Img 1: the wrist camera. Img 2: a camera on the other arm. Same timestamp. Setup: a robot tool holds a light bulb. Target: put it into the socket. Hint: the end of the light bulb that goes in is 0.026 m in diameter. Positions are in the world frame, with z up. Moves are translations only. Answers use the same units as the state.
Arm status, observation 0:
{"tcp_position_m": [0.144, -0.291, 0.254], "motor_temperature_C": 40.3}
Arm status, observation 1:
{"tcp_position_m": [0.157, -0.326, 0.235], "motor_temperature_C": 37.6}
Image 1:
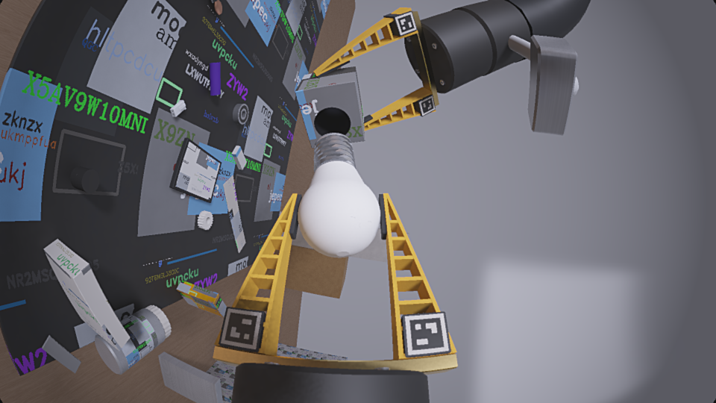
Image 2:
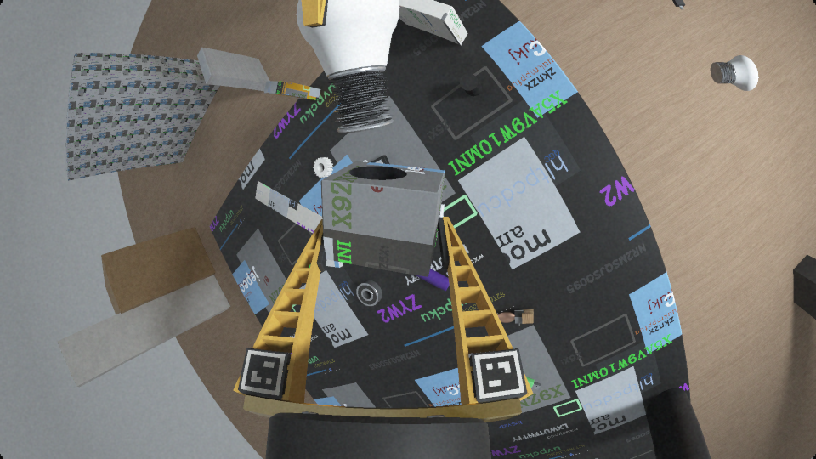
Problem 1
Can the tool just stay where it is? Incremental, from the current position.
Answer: [0.000, 0.000, 0.000]
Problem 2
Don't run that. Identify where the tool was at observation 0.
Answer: [0.144, -0.291, 0.254]
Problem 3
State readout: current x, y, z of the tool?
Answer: [0.157, -0.326, 0.235]
